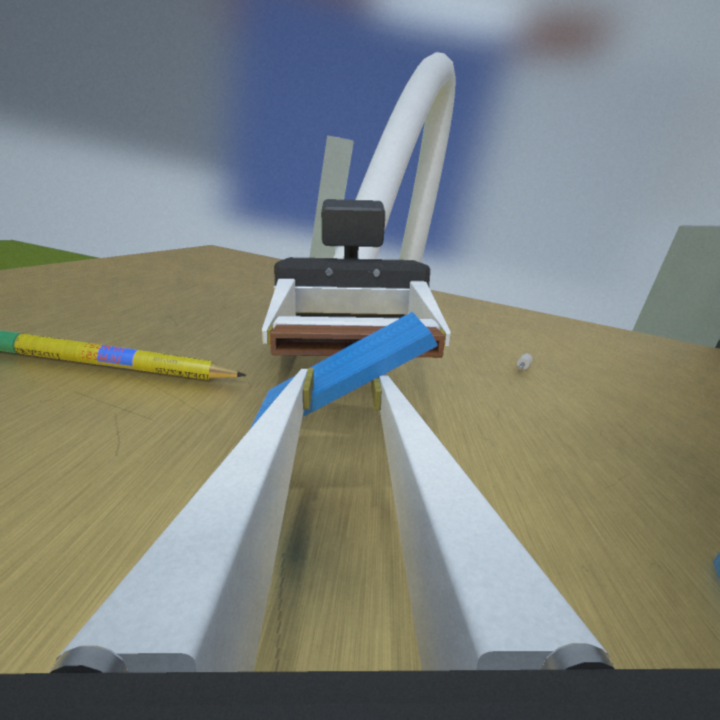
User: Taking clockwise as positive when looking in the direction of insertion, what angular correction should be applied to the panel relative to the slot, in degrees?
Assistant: 31°
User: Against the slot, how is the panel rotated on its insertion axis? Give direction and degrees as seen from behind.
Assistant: Anticlockwise 31°
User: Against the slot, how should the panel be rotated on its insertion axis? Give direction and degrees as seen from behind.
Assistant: Clockwise 31°
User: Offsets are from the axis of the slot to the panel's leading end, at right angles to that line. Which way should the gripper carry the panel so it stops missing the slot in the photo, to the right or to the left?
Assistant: It should carry it to the right.
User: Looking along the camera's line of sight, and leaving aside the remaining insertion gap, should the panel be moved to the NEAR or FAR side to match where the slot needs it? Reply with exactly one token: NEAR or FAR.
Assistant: NEAR
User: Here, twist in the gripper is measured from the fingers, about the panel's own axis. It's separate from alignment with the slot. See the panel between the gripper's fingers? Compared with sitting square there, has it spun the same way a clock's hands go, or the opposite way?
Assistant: It has spun the opposite way to a clock's hands, by 31°.
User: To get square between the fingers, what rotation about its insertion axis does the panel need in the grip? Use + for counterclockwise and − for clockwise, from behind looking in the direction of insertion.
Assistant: -31°
